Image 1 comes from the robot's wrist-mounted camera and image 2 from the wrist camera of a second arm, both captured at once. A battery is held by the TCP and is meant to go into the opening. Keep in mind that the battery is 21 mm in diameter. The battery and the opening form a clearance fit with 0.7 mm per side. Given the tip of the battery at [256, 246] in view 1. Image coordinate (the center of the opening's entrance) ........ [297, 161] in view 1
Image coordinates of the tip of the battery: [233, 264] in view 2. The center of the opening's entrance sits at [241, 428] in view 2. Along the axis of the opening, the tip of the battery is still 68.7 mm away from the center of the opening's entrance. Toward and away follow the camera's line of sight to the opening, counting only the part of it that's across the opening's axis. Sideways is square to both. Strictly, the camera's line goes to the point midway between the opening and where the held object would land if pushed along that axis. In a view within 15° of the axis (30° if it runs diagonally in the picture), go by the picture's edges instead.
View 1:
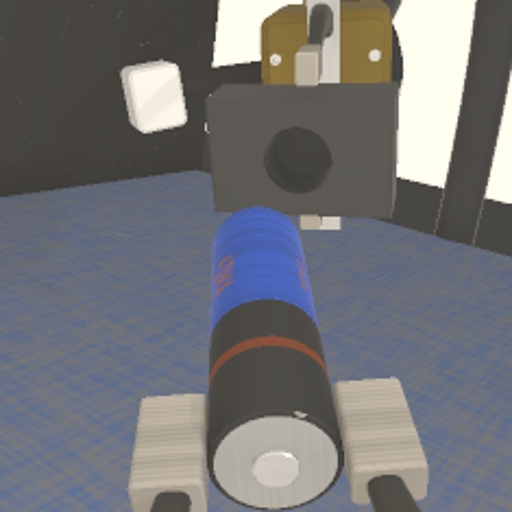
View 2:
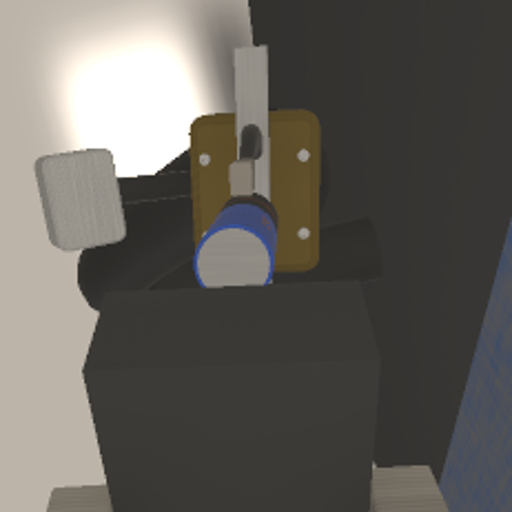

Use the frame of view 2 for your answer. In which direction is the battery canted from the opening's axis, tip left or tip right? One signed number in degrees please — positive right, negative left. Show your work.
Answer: Tip at [233, 264]
50 mm back along its center line: [245, 232]
If it were straight, that would be at [234, 189]
The difference has a component of 10.7 px right
At about 3.12 px/mm, that's 10.7 / 3.12 = 3.4 mm
Its rear end leans asin(3.4 / 50) = 4° that way, so its tip points left
Answer: -4
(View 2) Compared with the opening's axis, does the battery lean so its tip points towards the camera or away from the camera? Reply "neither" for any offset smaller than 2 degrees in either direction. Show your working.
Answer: Tip at [233, 264]
50 mm back along its center line: [245, 232]
If it were straight, that would be at [234, 189]
The difference has a component of 39.9 px away from the camera
At about 2.89 px/mm, that's 39.9 / 2.89 = 13.8 mm
Its rear end leans asin(13.8 / 50) = 16° that way, so its tip points towards the camera
Answer: Towards
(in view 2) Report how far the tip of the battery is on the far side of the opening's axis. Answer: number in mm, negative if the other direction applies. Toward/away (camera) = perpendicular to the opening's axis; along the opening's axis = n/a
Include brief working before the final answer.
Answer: View 2: tip at [233, 264], opening at [241, 428]
View 1: tip at [256, 246], opening at [297, 161]
Let g be the gap along the axis, d the offset away from view 2's camera, and s the offset to the right in view 2
s ≈ -2.0 mm
In view 2 it looks 42.5 mm out along the axis: 0.66 g - 0.75 d - 0.01 s = 42.5
In view 1 it looks 2.0 mm across the axis (right is positive): 0.82 d + 0.57 s = 2.0
Solving: g = 68.7 mm, d = 3.8 mm
Answer: 3.8
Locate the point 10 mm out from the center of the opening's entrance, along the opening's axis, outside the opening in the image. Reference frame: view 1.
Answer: [291, 171]
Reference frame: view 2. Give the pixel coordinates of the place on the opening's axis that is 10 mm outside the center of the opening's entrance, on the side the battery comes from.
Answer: [241, 393]
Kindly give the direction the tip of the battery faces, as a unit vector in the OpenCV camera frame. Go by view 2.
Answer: [-0.12, 0.33, -0.94]
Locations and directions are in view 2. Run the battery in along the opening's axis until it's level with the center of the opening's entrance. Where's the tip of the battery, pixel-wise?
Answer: [230, 444]
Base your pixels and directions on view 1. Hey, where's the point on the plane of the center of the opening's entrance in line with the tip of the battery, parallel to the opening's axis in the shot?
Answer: [308, 154]
